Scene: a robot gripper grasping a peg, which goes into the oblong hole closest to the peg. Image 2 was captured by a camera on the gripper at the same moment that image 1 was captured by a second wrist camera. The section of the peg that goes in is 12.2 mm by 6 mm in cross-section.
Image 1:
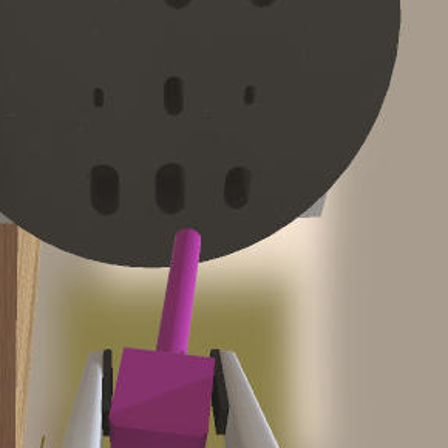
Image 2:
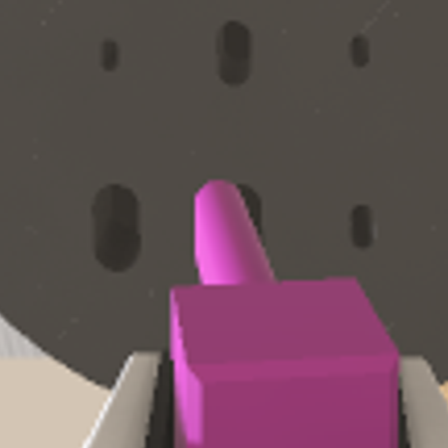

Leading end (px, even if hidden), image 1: [187, 248]
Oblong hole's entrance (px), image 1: [173, 96]
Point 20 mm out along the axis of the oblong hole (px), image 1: [177, 129]
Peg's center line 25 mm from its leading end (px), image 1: [175, 324]
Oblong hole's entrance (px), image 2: [234, 53]
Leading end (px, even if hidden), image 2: [218, 225]
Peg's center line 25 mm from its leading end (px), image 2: [243, 304]
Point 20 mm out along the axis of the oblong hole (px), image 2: [229, 75]
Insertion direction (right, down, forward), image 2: [0.06, -0.12, 0.99]
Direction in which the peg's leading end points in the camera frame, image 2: [-0.10, -0.12, 0.99]
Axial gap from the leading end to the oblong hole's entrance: 82.8 mm
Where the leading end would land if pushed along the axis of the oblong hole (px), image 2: [242, 83]
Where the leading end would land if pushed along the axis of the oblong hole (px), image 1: [169, 78]

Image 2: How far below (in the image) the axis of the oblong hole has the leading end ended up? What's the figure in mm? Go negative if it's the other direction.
+5.8

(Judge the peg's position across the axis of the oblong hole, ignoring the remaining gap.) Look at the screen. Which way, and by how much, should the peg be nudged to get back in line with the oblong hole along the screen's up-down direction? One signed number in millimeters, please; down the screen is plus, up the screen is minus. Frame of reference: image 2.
-5.8 mm

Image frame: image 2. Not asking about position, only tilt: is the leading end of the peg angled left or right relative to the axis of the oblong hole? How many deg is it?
9 degrees left

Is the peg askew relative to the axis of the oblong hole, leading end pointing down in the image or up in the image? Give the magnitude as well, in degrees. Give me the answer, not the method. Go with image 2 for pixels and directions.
0 degrees

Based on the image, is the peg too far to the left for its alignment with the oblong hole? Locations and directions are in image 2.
No

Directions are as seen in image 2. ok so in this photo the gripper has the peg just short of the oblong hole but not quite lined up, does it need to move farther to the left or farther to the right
farther to the left
